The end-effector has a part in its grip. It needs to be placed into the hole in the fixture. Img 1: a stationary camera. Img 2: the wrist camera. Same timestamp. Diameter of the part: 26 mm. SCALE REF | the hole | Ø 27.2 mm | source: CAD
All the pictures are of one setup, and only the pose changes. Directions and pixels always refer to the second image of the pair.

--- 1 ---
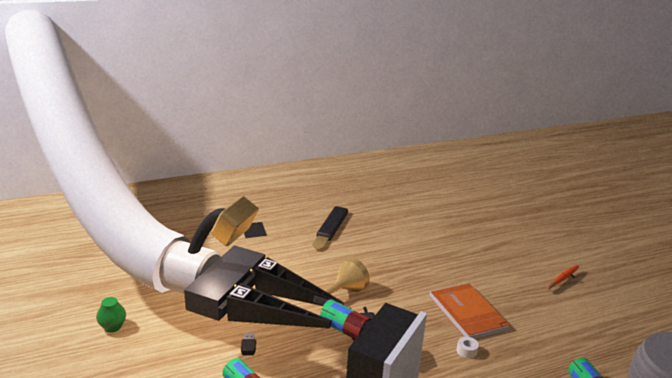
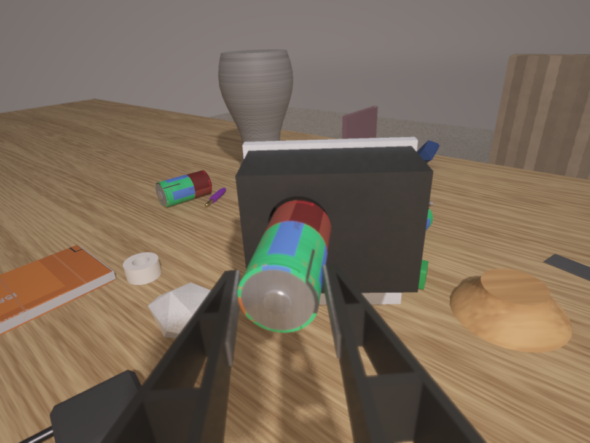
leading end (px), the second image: [300, 227]
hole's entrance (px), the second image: [298, 224]
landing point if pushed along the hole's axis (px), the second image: [301, 219]
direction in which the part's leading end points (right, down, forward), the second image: [0.16, -0.44, 0.88]
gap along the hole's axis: 0.77 cm

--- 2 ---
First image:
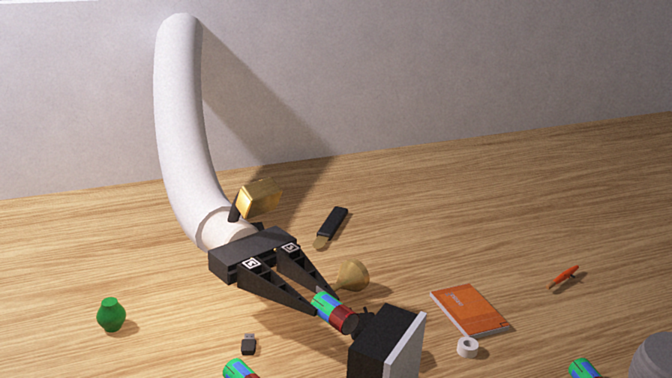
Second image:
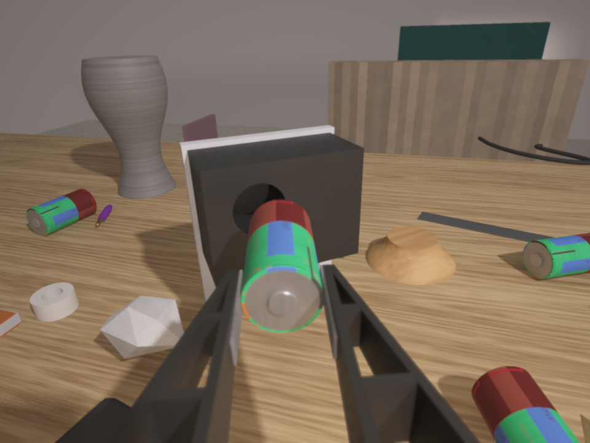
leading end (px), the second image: [280, 227]
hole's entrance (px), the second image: [260, 210]
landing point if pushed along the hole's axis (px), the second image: [262, 205]
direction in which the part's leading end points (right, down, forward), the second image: [-0.05, -0.45, 0.89]
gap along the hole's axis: 2.53 cm

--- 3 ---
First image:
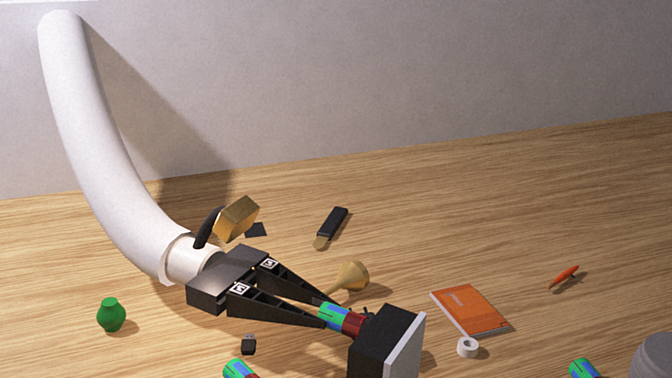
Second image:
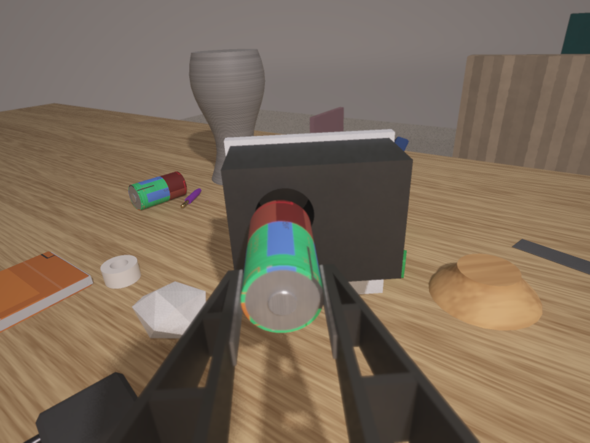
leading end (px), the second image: [280, 227]
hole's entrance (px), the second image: [284, 216]
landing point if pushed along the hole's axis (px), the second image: [279, 216]
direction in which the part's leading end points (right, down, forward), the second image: [-0.05, -0.45, 0.89]
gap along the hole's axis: 1.11 cm

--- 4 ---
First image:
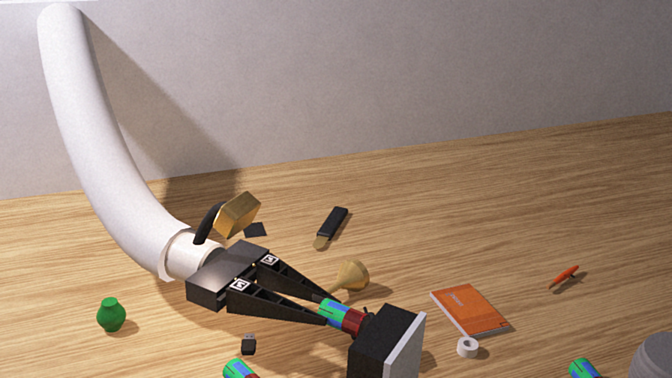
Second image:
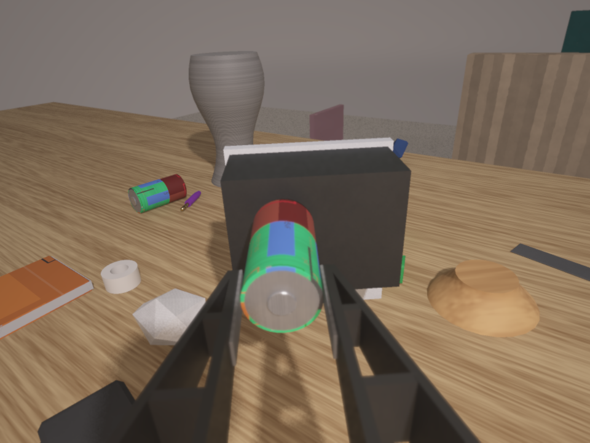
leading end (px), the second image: [283, 226]
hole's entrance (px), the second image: [283, 226]
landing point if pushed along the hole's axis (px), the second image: [282, 216]
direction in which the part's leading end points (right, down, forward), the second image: [-0.02, -0.45, 0.89]
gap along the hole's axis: 1.03 cm

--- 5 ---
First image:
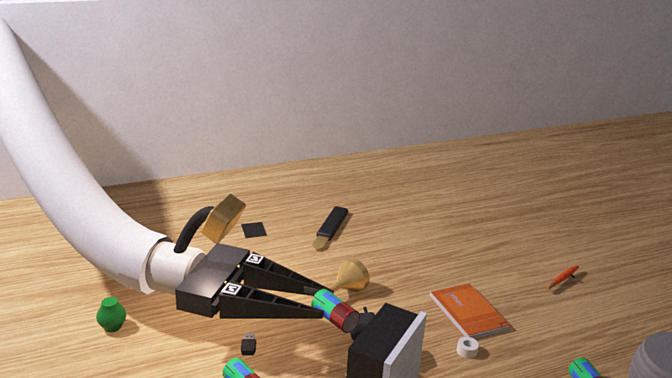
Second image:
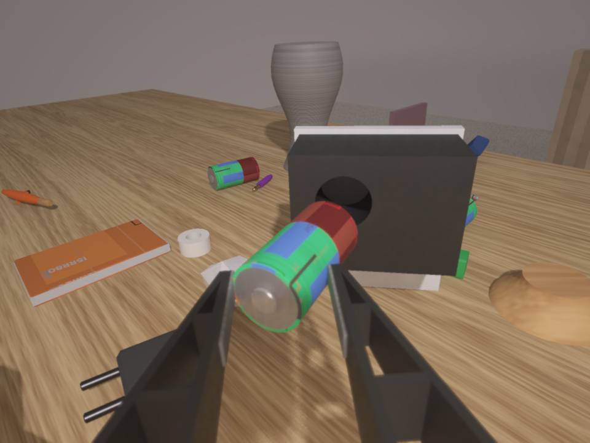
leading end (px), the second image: [328, 229]
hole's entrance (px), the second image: [343, 203]
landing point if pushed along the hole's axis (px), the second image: [332, 202]
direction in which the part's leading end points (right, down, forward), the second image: [0.47, -0.42, 0.78]
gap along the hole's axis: 2.75 cm
